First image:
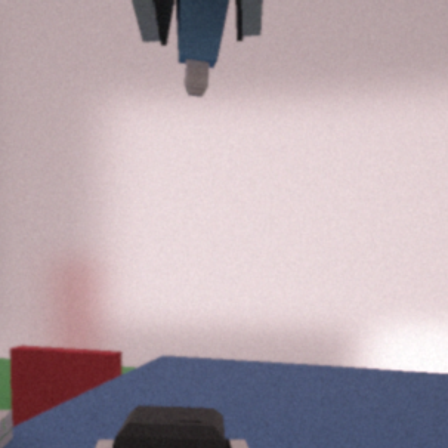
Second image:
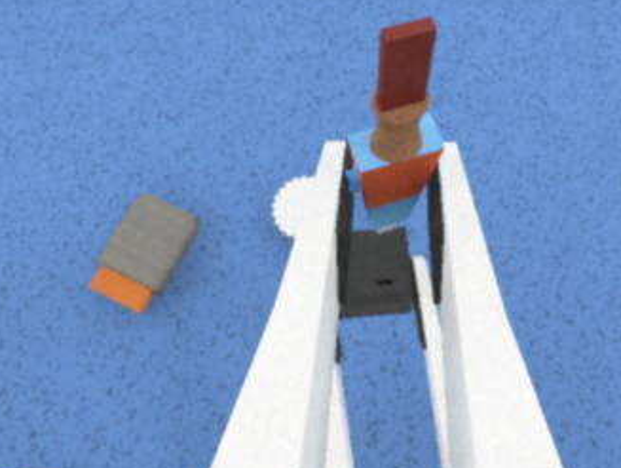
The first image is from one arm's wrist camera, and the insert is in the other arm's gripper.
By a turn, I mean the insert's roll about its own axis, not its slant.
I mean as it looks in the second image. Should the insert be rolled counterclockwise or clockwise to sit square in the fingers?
Clockwise
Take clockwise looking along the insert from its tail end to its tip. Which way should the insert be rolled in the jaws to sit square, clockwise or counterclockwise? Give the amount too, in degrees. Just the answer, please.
Clockwise, 20 degrees
